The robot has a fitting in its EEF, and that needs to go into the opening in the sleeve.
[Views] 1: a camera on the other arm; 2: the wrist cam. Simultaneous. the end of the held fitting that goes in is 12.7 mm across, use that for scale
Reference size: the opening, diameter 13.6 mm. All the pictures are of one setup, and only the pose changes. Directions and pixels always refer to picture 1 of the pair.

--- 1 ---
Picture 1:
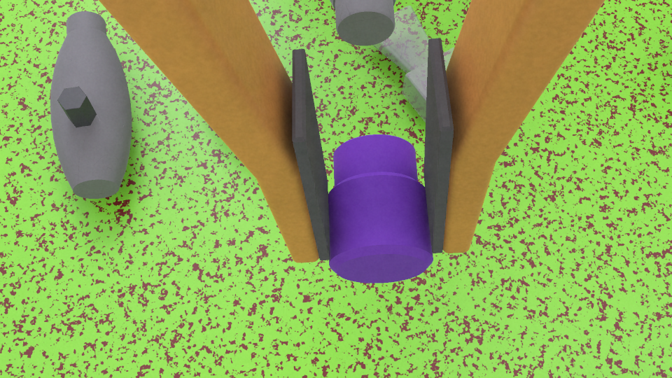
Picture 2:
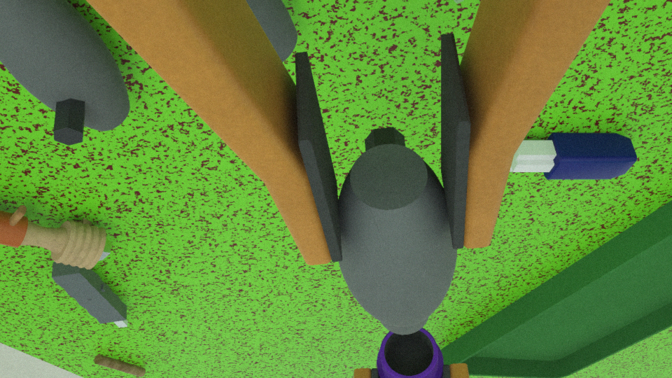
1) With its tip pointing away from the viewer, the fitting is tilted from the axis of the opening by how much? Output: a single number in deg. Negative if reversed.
0

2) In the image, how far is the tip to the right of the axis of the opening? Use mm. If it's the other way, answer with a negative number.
-0.1

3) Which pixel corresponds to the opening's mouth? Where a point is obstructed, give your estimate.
(374, 153)

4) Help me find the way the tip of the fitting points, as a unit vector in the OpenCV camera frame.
[0.03, 0.91, -0.42]

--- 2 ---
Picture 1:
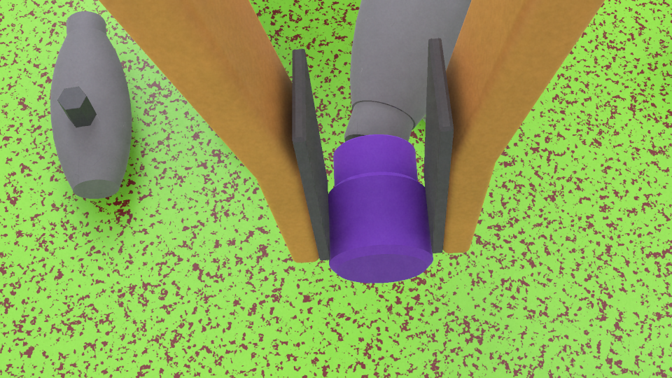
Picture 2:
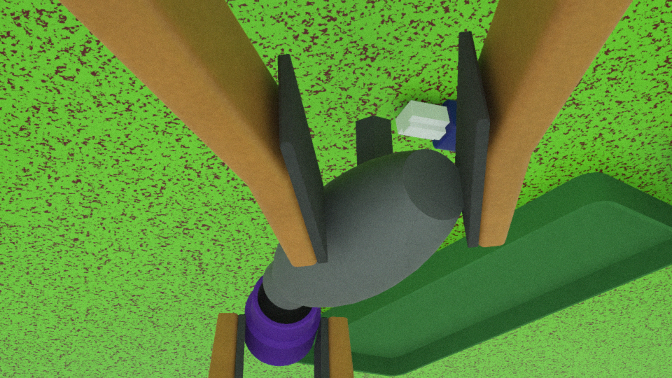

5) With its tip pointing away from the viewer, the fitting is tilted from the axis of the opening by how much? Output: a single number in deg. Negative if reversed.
6

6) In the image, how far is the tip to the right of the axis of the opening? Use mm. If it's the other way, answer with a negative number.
-0.1

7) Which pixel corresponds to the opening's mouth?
(374, 153)

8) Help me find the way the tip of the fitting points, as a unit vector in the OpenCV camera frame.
[-0.31, 0.91, -0.28]

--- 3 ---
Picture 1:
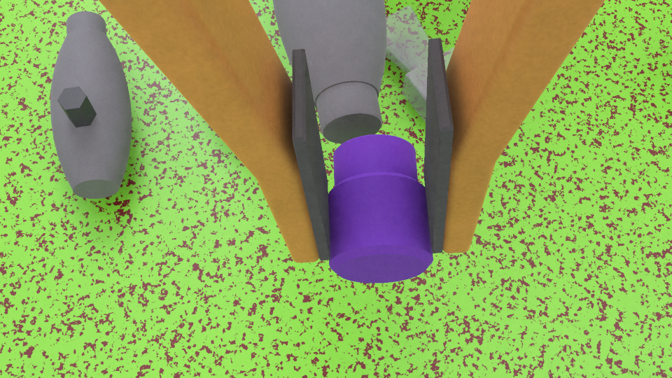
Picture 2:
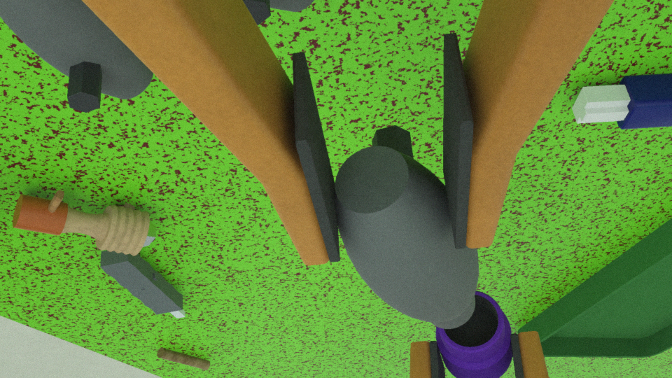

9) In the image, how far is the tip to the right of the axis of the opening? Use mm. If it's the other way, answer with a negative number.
-4.1

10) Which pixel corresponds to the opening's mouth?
(374, 153)

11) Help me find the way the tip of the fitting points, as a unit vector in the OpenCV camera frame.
[0.15, 0.90, -0.42]

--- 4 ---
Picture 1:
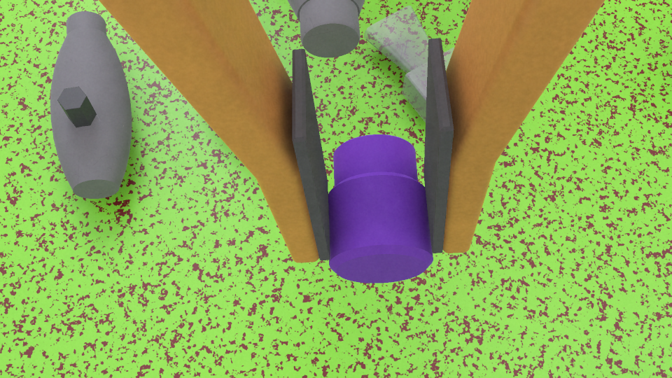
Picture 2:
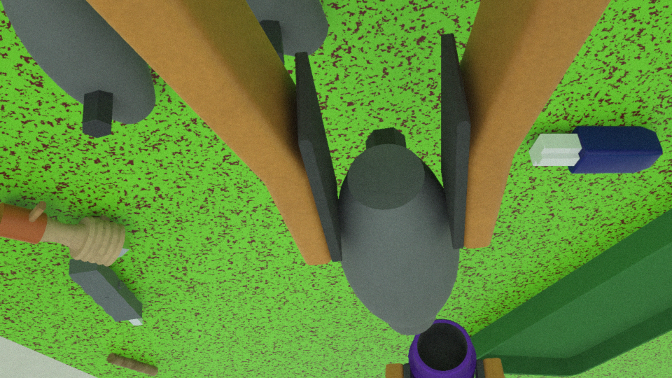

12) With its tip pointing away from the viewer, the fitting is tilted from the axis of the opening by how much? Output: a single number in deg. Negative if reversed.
0

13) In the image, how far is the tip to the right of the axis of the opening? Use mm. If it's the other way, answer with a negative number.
-7.7

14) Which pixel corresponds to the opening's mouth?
(374, 153)

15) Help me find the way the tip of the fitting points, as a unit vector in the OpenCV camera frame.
[0.07, 0.90, -0.42]

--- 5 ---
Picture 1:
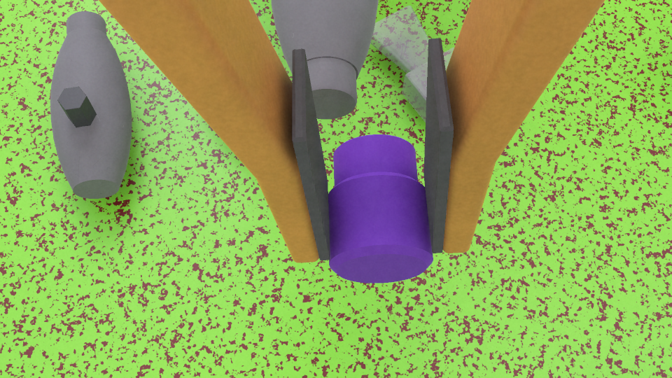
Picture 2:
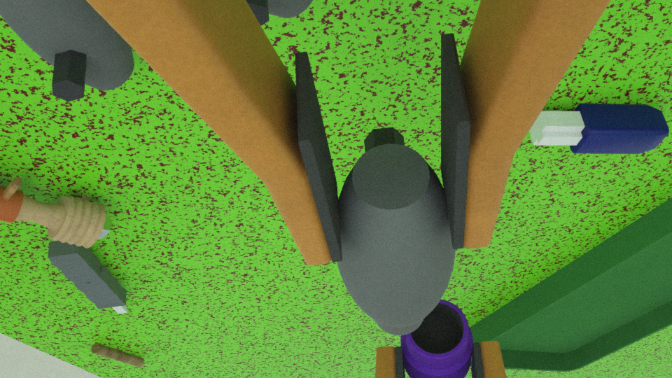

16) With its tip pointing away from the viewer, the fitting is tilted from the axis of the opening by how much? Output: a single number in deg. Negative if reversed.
0

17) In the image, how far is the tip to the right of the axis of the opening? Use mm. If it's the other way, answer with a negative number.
-9.1

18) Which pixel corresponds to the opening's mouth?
(374, 153)

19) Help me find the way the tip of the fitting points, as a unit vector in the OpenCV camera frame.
[0.02, 0.91, -0.42]

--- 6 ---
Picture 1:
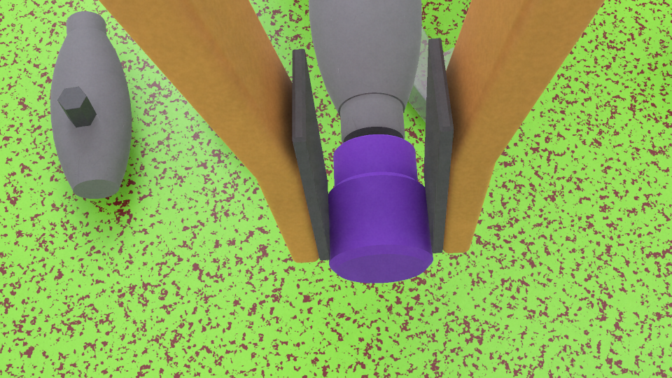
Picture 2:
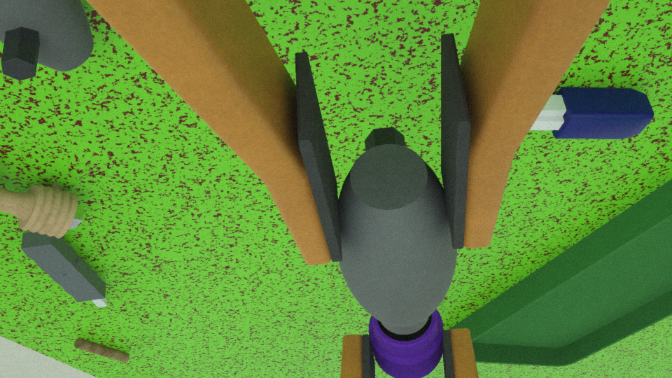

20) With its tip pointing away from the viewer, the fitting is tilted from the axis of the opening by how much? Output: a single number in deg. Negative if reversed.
0

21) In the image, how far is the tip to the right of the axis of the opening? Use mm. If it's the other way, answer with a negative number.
0.0

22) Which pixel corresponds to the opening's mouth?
(374, 153)

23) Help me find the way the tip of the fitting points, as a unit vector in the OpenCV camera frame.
[0.03, 0.91, -0.42]
